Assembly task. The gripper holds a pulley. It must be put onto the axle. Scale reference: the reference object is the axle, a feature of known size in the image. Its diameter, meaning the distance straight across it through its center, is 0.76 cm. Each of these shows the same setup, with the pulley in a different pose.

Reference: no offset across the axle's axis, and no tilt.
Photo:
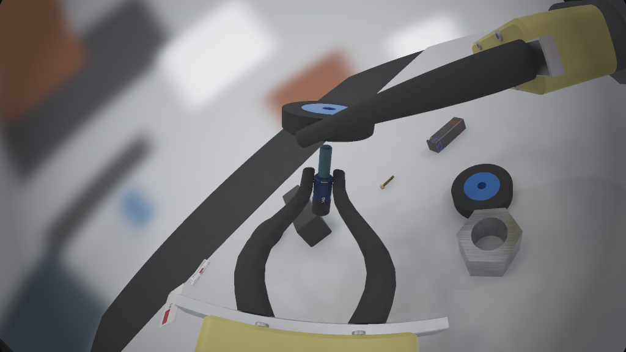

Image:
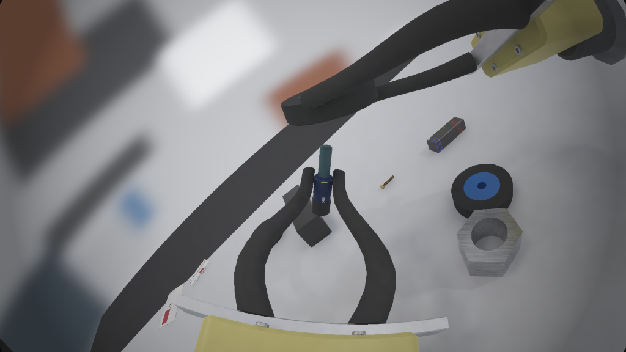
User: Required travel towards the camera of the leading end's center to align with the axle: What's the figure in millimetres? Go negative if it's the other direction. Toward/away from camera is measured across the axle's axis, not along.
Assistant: -0.2
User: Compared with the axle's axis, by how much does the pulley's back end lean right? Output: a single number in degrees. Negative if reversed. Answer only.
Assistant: -21
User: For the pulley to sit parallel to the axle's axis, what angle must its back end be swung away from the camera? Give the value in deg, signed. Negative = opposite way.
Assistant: 3
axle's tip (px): [326, 146]
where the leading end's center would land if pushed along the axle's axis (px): [328, 146]
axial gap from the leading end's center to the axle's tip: 23.8 mm

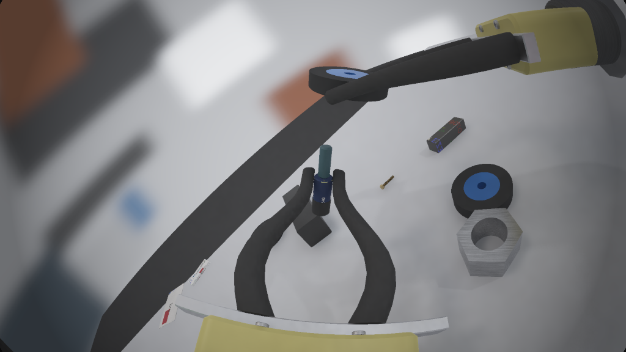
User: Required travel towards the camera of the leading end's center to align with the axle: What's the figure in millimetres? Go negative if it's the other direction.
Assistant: 27.2
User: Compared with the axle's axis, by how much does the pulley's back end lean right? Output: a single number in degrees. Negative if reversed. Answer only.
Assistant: 1
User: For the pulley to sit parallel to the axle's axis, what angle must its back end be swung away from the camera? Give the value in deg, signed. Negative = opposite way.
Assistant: 9
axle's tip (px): [326, 146]
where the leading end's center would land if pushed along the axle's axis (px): [343, 134]
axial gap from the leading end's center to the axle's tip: 32.3 mm

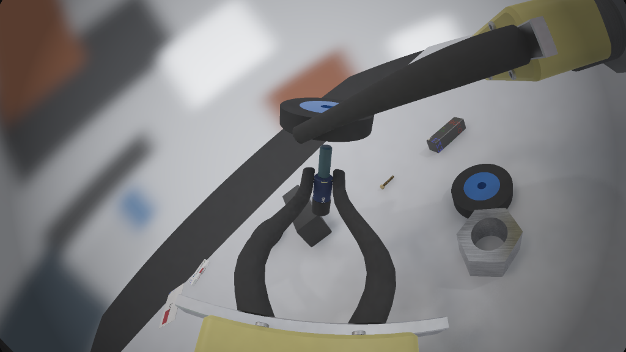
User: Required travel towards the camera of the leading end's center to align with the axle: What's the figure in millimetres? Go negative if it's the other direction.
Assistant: 0.5
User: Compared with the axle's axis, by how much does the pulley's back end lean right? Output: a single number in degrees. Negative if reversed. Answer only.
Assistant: 1
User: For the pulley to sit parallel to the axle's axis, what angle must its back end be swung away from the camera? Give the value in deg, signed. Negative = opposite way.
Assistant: 3
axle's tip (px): [326, 146]
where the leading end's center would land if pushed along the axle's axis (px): [324, 145]
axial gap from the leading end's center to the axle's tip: 12.8 mm

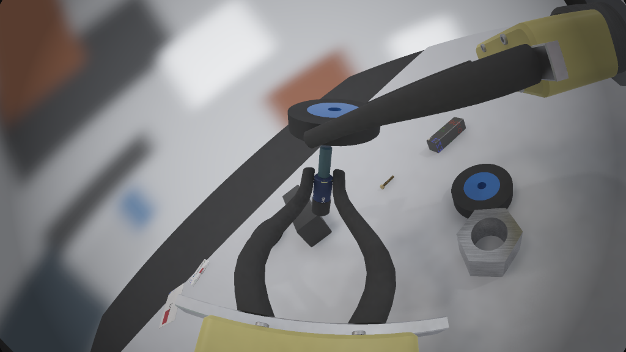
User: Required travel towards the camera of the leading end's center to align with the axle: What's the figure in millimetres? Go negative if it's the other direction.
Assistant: 1.2
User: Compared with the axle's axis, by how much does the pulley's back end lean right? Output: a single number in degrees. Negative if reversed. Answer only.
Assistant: -3
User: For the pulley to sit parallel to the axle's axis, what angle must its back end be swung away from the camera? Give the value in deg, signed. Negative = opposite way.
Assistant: 5
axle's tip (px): [326, 146]
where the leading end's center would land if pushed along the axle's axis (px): [332, 145]
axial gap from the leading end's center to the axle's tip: 11.6 mm

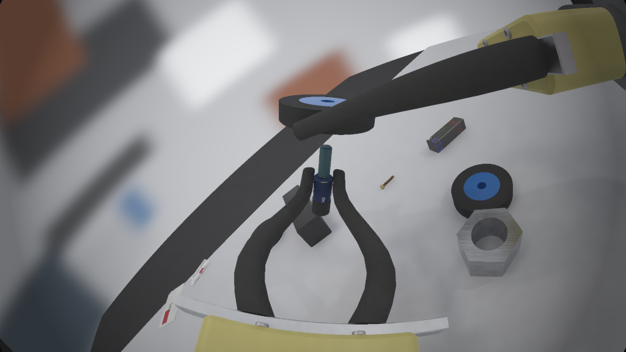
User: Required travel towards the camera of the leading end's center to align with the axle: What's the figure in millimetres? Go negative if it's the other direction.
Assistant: -3.4
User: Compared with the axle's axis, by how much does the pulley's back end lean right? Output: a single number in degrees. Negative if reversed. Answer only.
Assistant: 0
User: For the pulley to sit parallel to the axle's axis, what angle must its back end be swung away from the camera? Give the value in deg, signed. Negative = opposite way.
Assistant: 0
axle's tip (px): [326, 146]
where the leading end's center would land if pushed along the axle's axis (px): [324, 147]
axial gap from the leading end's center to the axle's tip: 16.5 mm

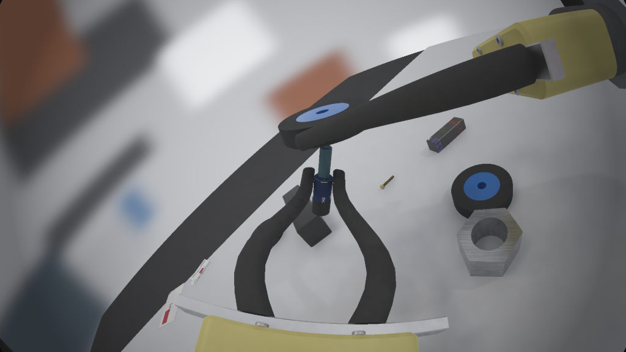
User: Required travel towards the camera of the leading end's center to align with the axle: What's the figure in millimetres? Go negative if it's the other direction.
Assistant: 0.1
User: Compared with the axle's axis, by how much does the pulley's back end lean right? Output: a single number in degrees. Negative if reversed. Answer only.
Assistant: -20
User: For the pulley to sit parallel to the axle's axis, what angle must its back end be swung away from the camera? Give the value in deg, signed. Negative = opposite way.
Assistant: 2
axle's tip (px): [326, 146]
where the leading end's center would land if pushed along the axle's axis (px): [326, 145]
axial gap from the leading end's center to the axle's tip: 10.4 mm

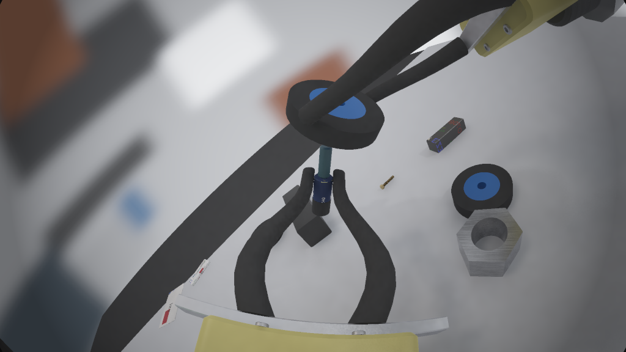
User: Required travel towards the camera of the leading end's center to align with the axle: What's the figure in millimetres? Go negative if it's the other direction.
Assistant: -2.5
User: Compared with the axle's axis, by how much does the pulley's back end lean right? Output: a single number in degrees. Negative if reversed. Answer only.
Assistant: 11
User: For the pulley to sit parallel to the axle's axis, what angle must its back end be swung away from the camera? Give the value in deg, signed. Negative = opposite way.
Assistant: 19
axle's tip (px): [326, 146]
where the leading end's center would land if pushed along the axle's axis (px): [330, 147]
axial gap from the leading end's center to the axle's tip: 17.8 mm
